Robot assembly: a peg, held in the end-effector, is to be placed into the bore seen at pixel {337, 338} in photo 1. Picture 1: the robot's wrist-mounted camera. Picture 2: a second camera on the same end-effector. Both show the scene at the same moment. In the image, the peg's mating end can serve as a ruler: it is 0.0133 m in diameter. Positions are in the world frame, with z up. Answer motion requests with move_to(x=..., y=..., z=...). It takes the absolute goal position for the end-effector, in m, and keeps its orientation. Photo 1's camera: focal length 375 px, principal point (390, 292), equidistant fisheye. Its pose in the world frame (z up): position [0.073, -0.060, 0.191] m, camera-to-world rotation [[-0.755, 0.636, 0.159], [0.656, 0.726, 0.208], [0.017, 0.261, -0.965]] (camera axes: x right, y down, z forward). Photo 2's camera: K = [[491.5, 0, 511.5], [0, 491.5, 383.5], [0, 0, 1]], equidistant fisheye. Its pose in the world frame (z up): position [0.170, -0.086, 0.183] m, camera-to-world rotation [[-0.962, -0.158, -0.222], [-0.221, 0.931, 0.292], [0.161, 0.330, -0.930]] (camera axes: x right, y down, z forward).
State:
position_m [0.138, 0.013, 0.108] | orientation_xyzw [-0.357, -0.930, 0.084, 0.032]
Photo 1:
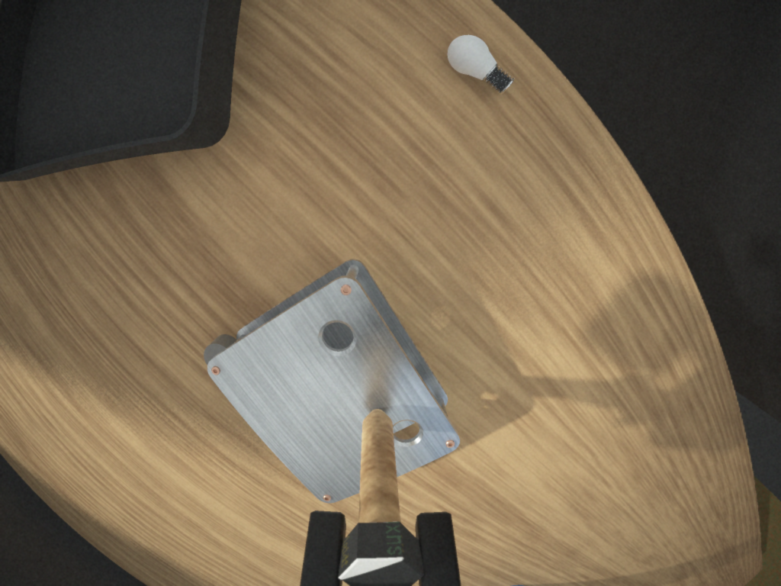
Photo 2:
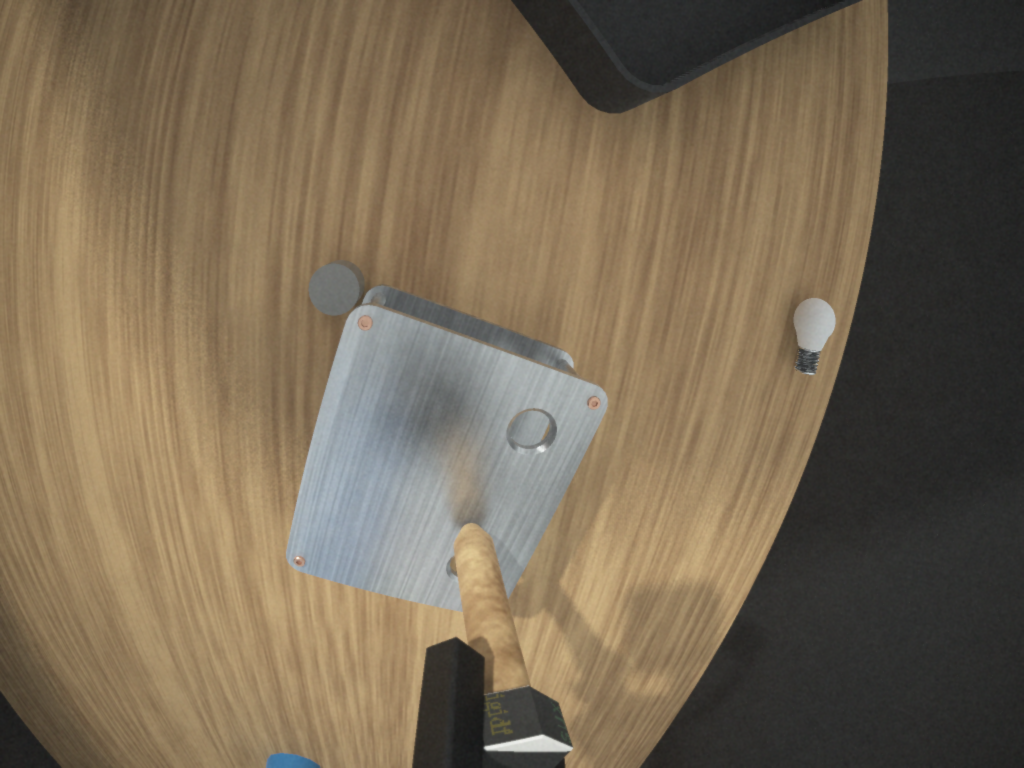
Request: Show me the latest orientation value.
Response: [-0.357, -0.930, 0.084, 0.032]
